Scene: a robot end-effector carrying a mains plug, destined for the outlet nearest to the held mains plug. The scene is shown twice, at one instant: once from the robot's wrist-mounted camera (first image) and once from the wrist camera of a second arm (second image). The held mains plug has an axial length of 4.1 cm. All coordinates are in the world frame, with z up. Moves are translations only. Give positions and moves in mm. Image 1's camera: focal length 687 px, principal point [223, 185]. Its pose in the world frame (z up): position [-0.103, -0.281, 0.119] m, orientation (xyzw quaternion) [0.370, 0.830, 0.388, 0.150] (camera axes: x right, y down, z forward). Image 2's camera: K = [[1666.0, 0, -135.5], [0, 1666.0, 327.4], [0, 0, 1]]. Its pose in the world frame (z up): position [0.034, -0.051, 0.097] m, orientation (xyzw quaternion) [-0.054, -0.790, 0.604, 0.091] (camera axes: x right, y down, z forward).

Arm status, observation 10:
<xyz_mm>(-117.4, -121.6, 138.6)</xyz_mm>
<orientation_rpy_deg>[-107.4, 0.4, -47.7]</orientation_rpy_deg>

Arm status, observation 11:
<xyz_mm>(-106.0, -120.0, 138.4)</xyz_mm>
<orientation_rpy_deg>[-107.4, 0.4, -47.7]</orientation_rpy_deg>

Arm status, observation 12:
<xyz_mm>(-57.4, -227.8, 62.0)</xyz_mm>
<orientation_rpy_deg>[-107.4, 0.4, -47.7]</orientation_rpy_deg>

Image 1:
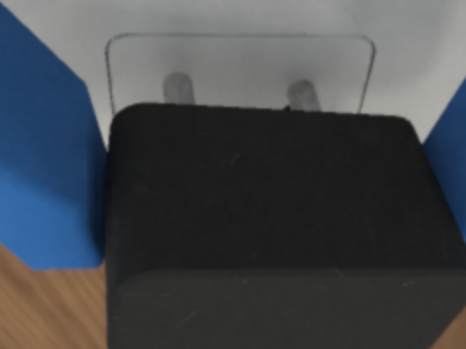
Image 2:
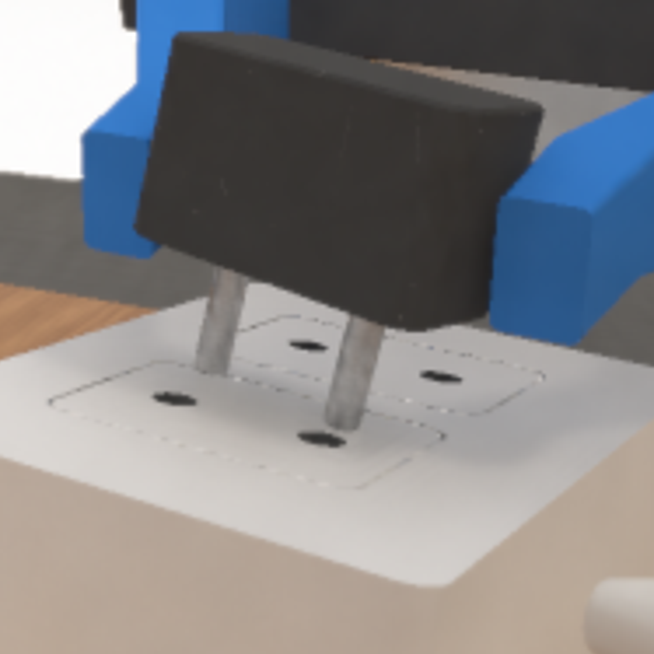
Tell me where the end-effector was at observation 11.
(-106.0, -120.0, 138.4)
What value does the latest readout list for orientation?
[-107.4, 0.4, -47.7]
